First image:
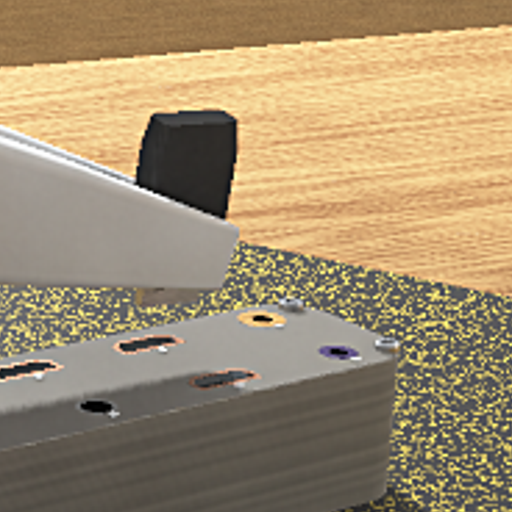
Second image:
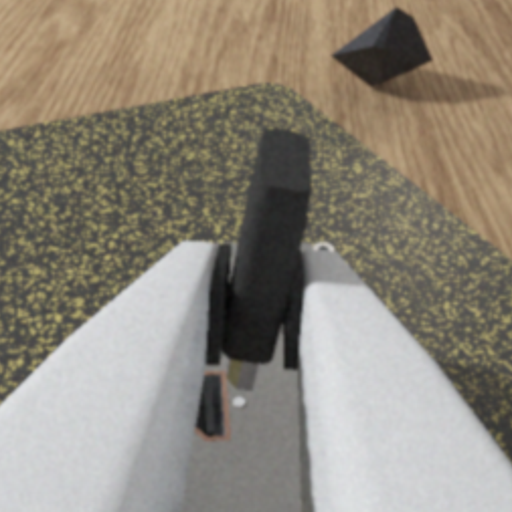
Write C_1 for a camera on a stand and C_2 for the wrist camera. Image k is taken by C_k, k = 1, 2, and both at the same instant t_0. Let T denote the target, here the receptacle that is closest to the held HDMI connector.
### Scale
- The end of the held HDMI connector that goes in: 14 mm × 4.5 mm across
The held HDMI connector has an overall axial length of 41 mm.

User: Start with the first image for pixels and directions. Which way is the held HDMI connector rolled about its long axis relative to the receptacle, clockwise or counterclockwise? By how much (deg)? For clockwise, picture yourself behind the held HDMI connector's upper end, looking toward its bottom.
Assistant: Clockwise, 8 degrees

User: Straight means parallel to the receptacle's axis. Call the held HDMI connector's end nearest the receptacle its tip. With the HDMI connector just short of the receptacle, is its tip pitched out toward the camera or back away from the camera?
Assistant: Back away from the camera

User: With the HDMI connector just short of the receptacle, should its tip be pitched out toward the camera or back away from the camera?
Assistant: Out toward the camera

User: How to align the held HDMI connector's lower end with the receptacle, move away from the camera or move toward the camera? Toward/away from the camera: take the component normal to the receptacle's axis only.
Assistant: Away
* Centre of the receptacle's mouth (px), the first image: (146, 343)
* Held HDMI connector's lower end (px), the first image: (163, 301)
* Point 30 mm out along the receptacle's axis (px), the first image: (155, 208)
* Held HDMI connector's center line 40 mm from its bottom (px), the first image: (193, 123)
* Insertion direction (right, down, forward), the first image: [-0.06, 0.97, 0.25]
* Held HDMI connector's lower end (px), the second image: (241, 361)
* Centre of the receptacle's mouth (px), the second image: (209, 404)
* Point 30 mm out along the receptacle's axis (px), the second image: (213, 276)
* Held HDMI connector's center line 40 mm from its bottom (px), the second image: (284, 164)
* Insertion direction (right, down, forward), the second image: [-0.08, 0.84, 0.53]
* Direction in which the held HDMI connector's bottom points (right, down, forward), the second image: [-0.20, 0.84, 0.50]
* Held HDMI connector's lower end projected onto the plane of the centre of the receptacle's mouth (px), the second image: (238, 405)
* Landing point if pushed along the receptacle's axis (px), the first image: (160, 351)
